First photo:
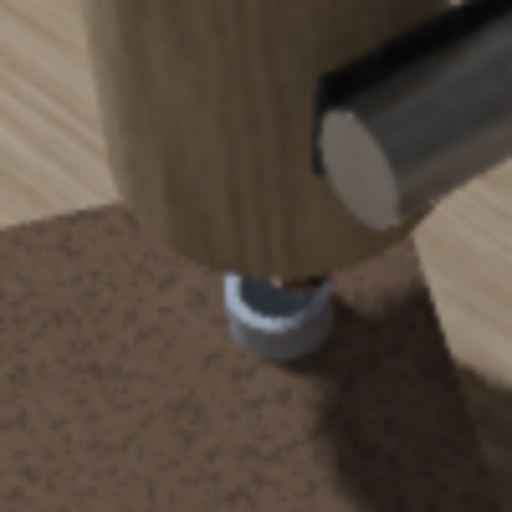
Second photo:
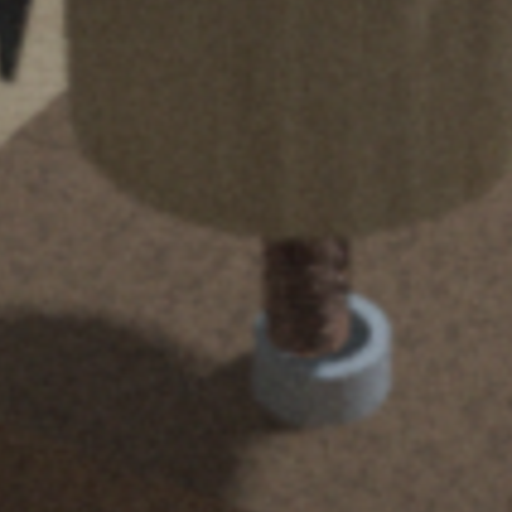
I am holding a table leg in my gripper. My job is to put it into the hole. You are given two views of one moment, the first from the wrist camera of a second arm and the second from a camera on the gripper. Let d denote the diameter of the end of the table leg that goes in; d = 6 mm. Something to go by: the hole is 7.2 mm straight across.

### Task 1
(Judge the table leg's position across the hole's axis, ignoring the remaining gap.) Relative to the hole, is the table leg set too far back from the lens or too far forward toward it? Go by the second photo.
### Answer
Too far forward toward the lens, 2.2 mm.
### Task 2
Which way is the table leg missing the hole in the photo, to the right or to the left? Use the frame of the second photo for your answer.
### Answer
It's missing it to the left.
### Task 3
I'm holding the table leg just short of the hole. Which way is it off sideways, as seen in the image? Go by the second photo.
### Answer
Left.
